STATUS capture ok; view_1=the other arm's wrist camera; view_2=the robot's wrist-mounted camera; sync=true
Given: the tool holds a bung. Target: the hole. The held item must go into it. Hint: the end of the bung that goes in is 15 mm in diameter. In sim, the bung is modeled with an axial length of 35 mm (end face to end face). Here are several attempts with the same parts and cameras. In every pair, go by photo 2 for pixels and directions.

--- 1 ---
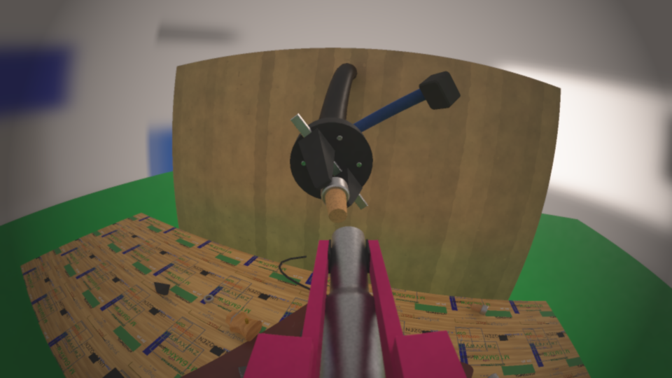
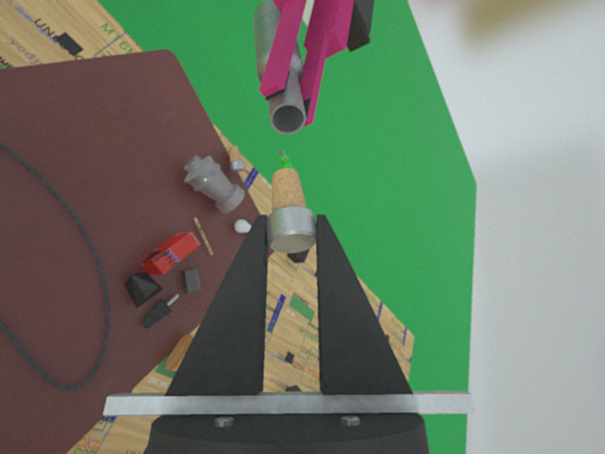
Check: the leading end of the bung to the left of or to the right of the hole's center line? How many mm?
5 mm left
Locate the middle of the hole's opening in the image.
x=288, y=119
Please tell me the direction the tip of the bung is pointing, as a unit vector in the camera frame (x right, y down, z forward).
[-0.12, -0.88, 0.46]

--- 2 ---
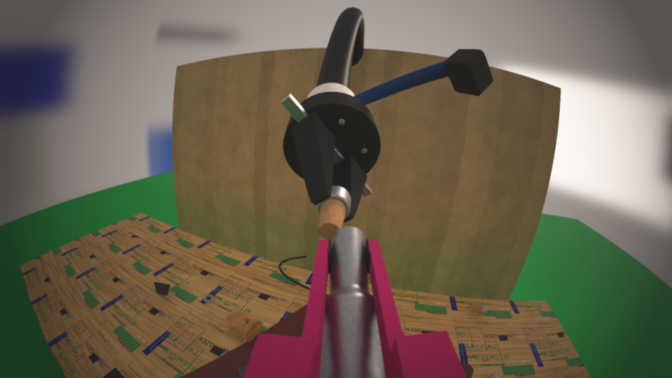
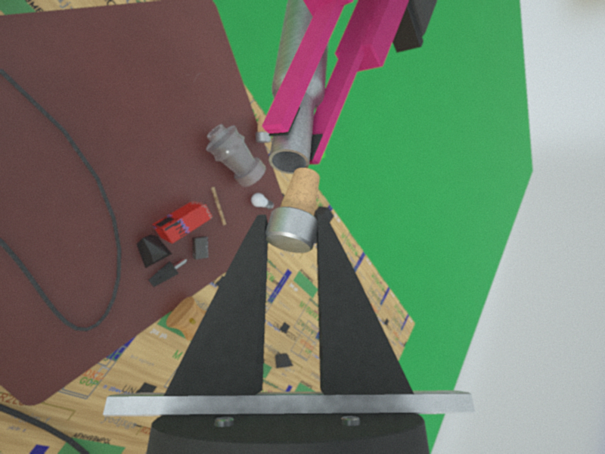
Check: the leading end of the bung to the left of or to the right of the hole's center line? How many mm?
9 mm right
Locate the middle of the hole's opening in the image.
x=289, y=162
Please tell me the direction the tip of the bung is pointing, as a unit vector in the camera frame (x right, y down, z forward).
[0.23, -0.89, 0.39]

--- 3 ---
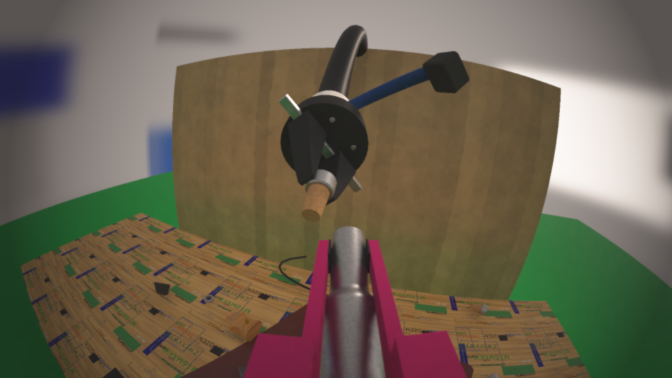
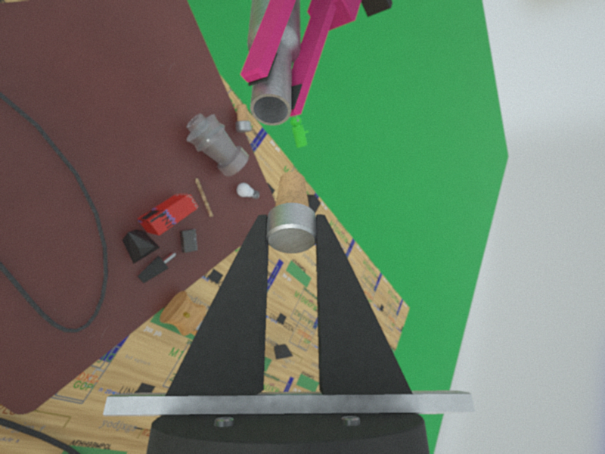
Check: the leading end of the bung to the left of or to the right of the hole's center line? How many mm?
11 mm right
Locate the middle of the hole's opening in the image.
x=270, y=110
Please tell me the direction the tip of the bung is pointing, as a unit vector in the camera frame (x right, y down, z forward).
[-0.01, -0.80, 0.60]

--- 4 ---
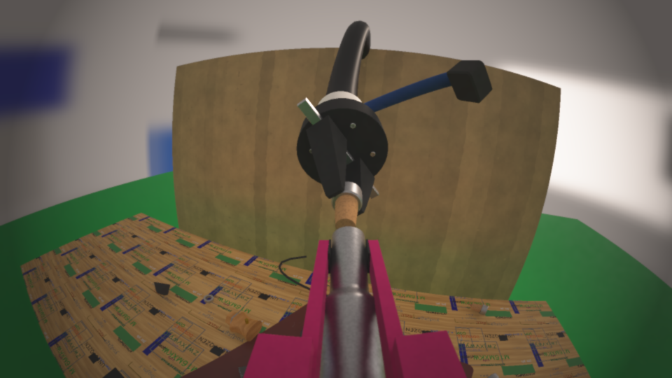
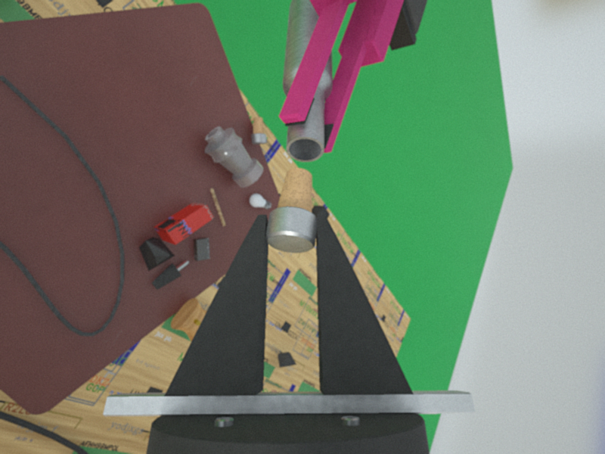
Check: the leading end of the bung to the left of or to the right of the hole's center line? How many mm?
2 mm left
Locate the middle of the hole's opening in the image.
x=305, y=150
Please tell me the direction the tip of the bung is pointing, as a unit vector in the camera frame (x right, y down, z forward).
[0.10, -0.89, 0.44]

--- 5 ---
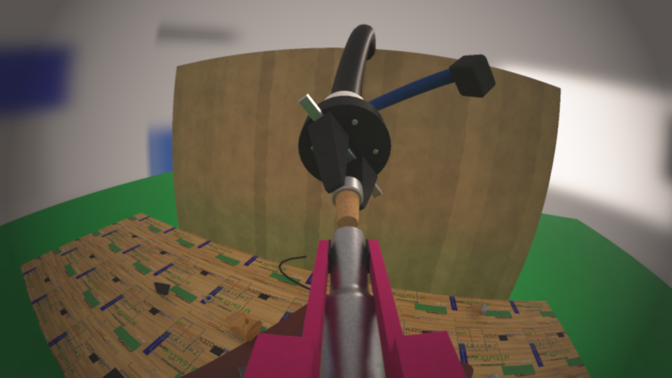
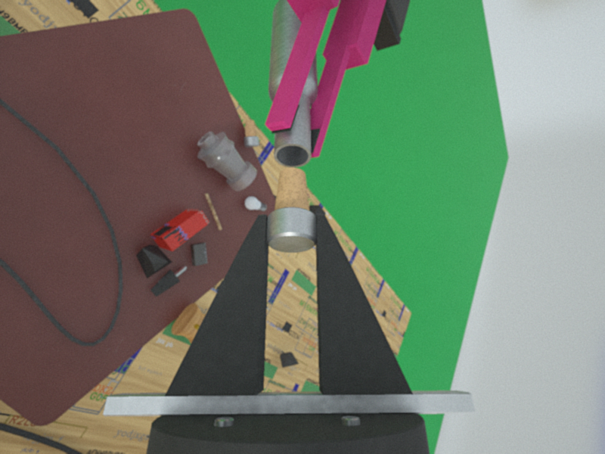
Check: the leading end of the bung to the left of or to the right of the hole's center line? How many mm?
0 mm
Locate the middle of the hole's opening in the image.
x=292, y=156
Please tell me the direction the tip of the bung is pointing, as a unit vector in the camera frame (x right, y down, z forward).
[-0.01, -0.90, 0.43]
